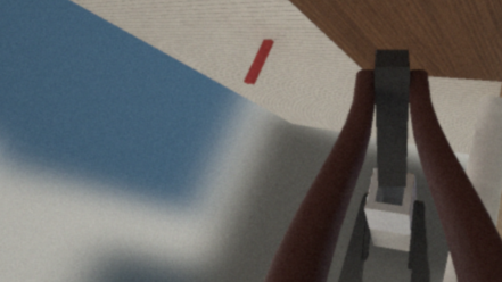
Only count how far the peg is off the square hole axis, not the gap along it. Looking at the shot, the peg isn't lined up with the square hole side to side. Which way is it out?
Right
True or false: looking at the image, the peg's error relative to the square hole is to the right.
True
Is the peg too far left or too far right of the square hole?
right
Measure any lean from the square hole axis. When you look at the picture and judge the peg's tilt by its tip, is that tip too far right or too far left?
The tip is too far left.
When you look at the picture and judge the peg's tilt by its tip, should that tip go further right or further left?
The tip should go further right.
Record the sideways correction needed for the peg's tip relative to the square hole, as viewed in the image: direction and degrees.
Right, 5°
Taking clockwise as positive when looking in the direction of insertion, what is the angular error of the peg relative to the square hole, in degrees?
-11°
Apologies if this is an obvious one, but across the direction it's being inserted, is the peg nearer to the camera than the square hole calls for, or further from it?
further
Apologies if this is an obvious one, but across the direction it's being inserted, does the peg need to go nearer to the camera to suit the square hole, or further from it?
nearer
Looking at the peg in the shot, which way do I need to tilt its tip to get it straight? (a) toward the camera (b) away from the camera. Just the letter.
b
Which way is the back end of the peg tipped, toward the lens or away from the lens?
Away from the lens
